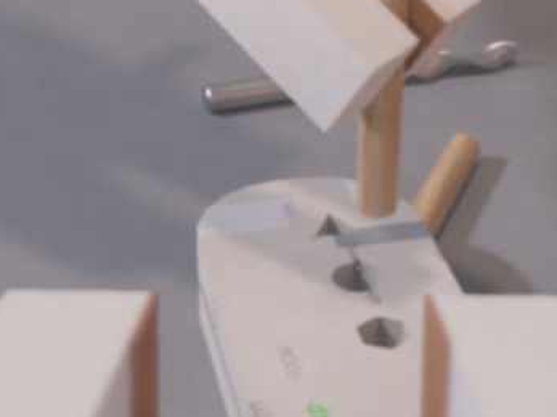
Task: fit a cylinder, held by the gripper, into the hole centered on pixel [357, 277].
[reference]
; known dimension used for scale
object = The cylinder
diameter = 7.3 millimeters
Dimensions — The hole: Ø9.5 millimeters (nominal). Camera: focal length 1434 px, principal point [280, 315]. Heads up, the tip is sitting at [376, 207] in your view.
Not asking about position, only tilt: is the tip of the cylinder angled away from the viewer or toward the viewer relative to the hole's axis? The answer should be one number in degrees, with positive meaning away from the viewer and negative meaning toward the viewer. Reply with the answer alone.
+0.6
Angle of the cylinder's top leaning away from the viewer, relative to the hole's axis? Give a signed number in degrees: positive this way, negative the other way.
-0.6
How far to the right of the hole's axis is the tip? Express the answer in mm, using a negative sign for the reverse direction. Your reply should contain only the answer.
+2.7
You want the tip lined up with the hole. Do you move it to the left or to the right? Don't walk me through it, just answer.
left
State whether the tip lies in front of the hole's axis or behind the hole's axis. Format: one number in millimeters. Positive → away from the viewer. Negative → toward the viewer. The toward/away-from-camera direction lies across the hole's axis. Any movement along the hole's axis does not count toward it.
+5.6
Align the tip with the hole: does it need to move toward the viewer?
yes
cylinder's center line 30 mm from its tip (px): [383, 54]
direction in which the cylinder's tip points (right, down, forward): [0.00, 0.80, 0.60]
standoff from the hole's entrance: 11.5 mm
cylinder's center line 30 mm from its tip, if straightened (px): [384, 53]
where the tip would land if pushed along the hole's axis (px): [373, 260]
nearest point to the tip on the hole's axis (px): [360, 223]
